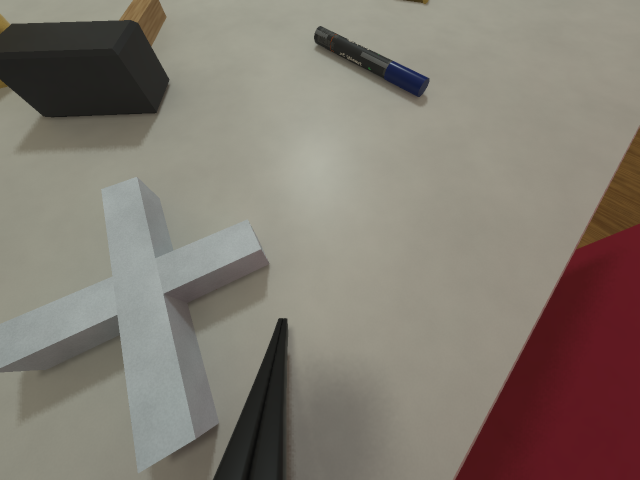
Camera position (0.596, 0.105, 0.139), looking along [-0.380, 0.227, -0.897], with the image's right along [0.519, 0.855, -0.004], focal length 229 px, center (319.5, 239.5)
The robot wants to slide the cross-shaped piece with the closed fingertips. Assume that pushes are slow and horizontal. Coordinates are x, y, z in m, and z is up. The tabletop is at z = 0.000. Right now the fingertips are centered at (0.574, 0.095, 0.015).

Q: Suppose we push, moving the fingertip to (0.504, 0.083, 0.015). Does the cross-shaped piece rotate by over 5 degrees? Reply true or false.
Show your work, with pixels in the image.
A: The push goes from (283, 323) to (213, 231).
In the image, it goes mostly up.
The center of mass is at (152, 290). Projected to the push's height, it's at (148, 289).
The push's line passes right of the center of mass.
Pushing up, right of the center of mass, turns it counterclockwise.
Answer: true

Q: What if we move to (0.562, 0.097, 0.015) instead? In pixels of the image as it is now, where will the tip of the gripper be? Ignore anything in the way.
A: (274, 301)

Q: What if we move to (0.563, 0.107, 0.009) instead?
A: (293, 296)
